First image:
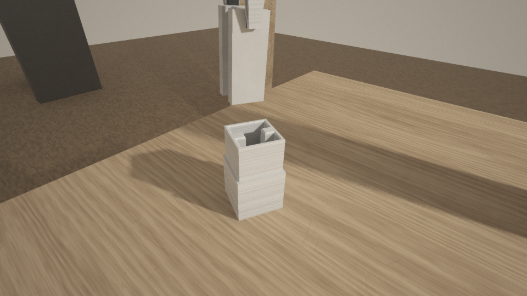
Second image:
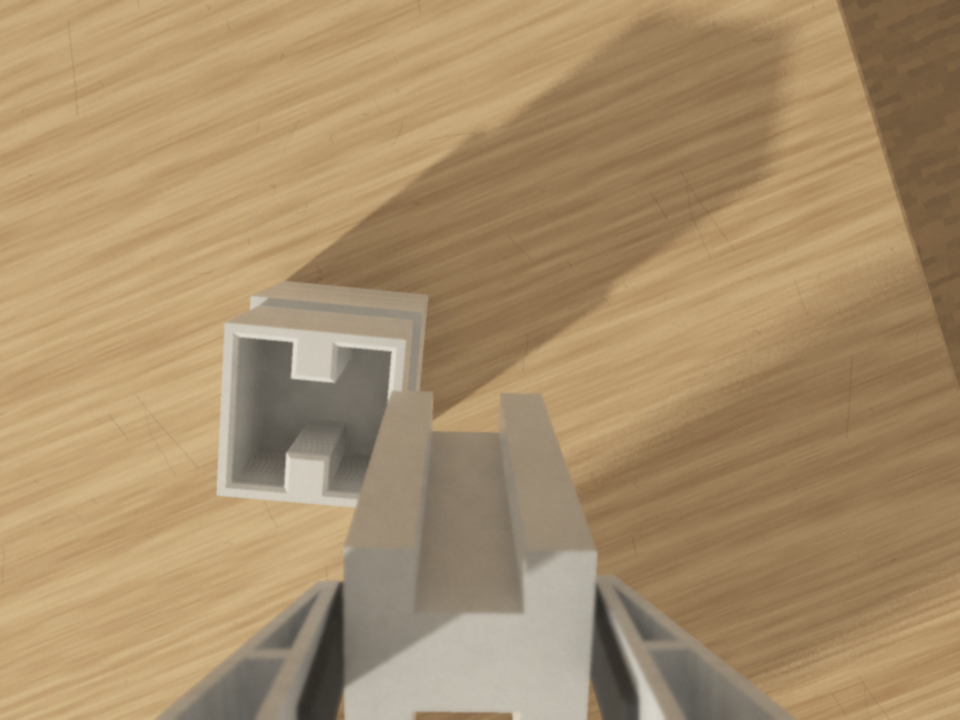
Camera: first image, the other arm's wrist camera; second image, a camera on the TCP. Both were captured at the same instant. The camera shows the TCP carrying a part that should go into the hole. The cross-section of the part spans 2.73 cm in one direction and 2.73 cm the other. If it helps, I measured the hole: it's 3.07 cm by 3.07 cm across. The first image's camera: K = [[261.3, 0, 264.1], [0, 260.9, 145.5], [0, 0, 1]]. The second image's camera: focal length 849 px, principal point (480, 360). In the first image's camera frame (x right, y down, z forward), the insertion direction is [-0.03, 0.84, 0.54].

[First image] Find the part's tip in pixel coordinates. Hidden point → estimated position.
(241, 96)
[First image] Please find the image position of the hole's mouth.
(253, 132)
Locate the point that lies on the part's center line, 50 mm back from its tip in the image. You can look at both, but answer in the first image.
(243, 31)
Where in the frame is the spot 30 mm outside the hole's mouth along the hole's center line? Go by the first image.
(253, 95)
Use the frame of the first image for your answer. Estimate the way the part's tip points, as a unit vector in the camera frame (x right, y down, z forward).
[-0.07, 0.85, 0.53]
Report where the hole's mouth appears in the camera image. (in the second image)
(309, 418)
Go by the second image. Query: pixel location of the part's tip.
(464, 463)
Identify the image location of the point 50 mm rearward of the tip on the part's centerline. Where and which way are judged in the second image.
(466, 596)
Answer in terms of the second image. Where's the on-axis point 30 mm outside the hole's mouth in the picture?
(279, 463)
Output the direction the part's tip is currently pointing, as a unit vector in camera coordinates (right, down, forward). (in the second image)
[-0.02, -0.22, 0.97]
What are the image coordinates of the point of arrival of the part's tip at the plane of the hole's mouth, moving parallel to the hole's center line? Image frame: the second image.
(464, 438)
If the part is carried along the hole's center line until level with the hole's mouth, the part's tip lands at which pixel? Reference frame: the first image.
(241, 114)
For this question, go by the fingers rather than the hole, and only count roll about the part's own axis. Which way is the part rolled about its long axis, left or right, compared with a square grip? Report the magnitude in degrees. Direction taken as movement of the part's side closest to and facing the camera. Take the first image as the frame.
left, 2.2°
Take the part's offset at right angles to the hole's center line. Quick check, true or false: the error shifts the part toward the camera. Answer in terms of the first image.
False
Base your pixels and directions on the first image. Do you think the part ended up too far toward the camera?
No
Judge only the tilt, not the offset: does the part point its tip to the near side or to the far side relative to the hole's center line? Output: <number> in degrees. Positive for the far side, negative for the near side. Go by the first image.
-0.8
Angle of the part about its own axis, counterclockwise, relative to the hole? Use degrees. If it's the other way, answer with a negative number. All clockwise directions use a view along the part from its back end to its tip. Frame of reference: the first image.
4.2
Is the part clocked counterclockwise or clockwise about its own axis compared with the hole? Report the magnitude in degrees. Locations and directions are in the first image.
counterclockwise, 4.2°
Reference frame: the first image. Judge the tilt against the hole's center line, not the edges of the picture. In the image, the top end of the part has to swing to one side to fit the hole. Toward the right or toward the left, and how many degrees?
Toward the left, 2.3°
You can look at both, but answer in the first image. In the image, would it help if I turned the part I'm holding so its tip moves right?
Yes
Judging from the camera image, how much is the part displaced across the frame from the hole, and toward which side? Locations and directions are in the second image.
31.1 mm toward the right
